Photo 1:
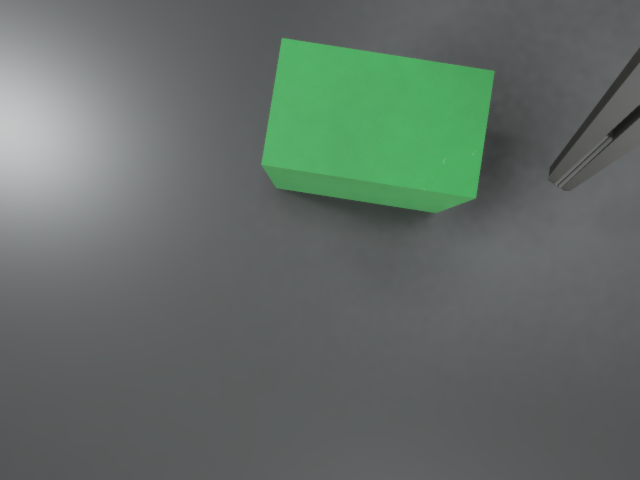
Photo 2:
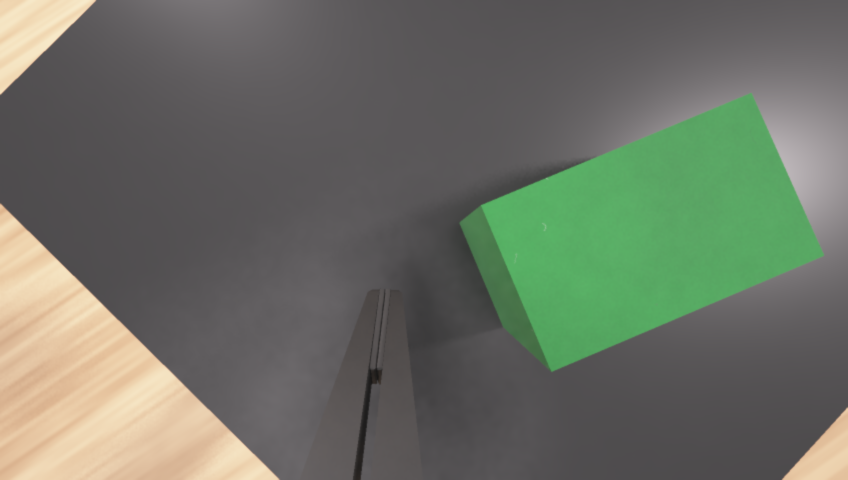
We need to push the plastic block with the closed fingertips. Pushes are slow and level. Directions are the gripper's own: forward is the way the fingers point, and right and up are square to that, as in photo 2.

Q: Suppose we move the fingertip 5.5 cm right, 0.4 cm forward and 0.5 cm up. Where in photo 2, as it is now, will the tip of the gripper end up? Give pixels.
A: (579, 277)

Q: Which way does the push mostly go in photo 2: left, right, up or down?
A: right

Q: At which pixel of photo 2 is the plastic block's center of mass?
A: (600, 235)

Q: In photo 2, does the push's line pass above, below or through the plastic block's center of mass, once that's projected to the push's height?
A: Below it

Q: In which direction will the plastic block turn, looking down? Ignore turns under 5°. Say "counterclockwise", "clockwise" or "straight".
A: counterclockwise

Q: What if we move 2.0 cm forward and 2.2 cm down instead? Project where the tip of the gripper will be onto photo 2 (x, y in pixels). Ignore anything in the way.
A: (393, 293)

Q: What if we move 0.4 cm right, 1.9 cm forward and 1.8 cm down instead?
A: (403, 288)
